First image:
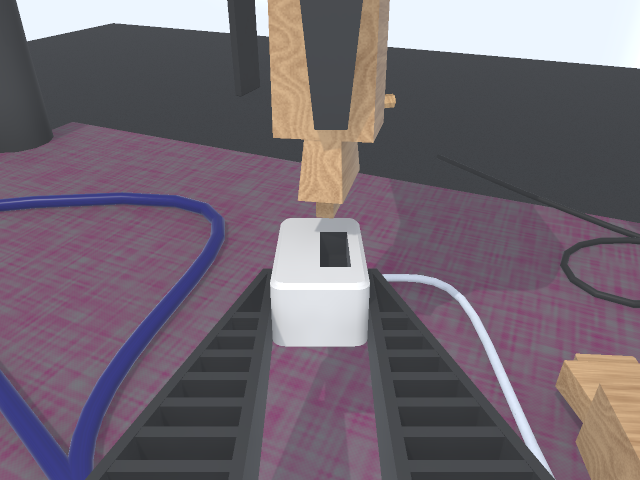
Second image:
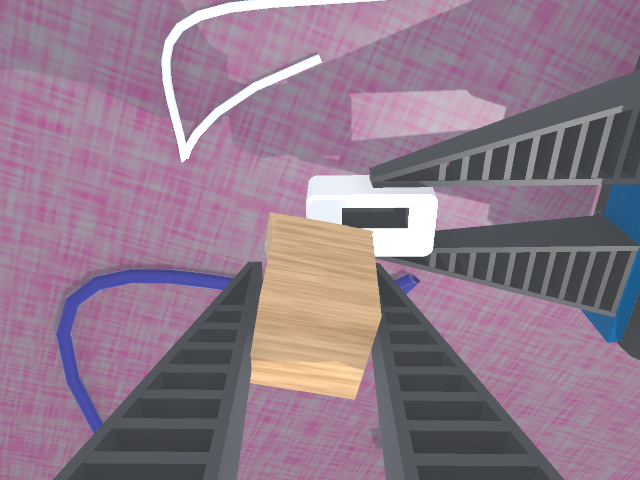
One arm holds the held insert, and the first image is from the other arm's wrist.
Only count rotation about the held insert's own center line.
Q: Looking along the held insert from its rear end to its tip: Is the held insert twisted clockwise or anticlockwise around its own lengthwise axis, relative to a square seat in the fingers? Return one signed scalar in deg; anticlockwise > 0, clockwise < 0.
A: -10

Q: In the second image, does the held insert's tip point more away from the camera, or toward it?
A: Away

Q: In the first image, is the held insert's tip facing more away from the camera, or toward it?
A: Away
